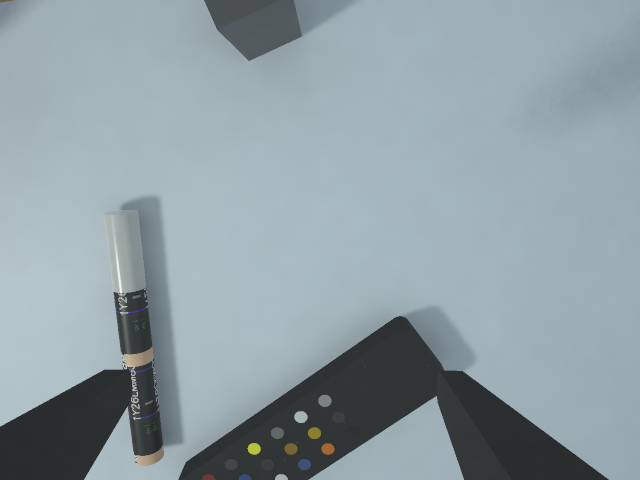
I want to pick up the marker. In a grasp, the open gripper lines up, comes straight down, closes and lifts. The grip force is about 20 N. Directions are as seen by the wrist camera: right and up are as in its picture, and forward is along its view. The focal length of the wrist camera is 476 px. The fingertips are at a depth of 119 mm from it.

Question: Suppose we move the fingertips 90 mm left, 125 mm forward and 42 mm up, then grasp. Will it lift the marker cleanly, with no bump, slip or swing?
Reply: Yes.
